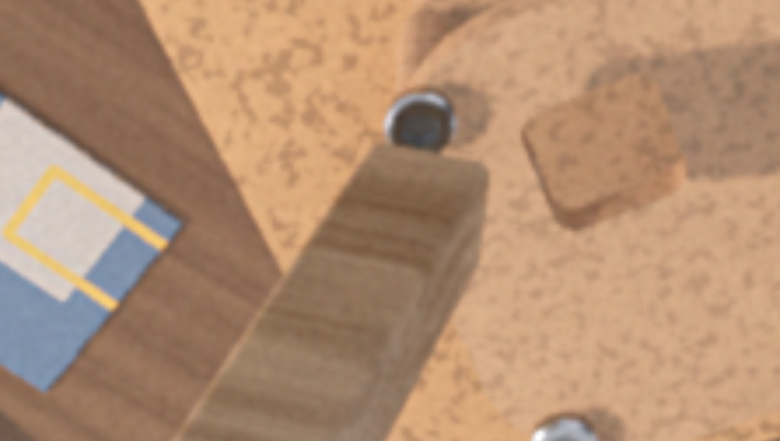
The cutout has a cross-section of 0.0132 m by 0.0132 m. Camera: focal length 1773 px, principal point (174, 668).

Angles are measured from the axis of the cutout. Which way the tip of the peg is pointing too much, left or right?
It points too much to the right.
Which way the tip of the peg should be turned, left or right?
It should be turned to the left.
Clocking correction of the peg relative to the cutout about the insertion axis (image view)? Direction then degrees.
CCW 28 deg
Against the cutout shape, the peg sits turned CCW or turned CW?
CW
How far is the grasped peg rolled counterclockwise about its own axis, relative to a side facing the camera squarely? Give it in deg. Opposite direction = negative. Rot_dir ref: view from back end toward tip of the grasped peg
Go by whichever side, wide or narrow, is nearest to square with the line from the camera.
+22
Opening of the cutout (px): (604, 154)
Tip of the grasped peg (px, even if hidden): (424, 207)
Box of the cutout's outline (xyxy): [514, 66, 693, 237]
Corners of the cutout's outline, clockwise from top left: (514, 122), (650, 66), (693, 186), (561, 237)
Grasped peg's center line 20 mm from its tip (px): (356, 321)
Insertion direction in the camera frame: [0.11, -0.67, 0.73]
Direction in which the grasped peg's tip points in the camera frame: [0.38, -0.65, 0.66]
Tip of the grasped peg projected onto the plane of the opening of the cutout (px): (425, 148)
